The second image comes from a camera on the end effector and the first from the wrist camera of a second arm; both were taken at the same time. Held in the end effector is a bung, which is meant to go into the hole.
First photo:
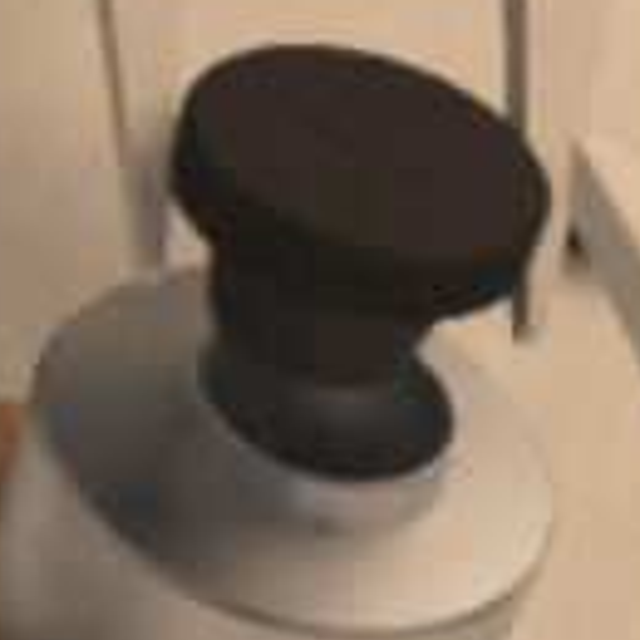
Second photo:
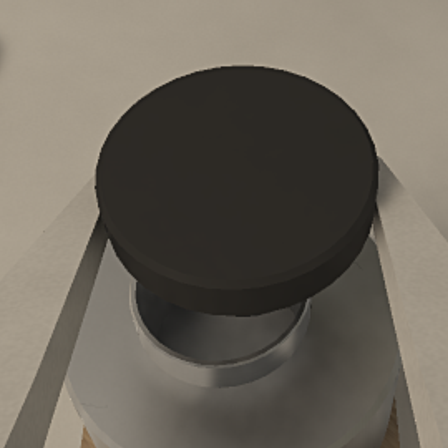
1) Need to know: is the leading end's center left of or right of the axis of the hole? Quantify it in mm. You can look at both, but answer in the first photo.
5.3 mm left
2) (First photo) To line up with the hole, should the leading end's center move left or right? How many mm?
5.3 mm right
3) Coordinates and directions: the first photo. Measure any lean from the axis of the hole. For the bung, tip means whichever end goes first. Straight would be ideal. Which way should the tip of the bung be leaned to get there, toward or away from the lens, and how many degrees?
Away from the lens, 2°
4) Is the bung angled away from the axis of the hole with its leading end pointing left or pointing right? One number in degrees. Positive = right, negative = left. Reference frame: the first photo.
1
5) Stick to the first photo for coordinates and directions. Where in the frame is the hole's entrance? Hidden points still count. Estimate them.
(330, 390)
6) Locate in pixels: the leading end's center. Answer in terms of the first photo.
(310, 319)
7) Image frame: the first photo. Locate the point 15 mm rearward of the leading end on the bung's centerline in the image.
(342, 222)
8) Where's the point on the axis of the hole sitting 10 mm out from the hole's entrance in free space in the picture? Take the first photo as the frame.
(352, 331)
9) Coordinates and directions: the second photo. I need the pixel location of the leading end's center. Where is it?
(245, 252)
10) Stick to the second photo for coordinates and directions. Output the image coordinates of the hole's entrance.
(220, 284)
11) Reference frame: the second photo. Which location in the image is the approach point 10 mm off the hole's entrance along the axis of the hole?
(216, 255)
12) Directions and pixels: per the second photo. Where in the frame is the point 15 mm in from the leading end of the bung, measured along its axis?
(241, 205)
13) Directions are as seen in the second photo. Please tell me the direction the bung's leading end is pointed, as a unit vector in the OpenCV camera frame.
[0.00, 0.59, 0.81]
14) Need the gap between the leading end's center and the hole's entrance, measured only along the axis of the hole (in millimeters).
10.7
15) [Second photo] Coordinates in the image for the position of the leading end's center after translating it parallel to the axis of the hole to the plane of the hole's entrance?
(248, 283)
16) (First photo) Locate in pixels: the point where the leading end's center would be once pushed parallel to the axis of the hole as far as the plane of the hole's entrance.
(288, 383)
